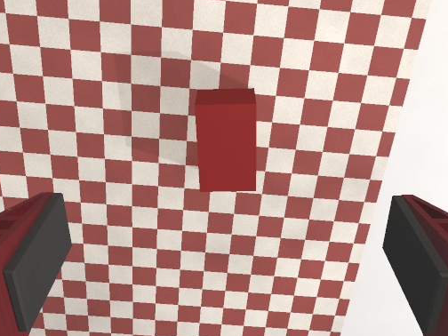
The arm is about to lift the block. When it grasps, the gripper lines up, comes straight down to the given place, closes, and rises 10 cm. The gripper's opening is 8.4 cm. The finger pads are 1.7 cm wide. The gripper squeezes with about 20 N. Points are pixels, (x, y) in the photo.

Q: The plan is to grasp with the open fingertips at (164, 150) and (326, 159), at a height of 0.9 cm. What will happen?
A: It's held firmly, and lifts cleanly.
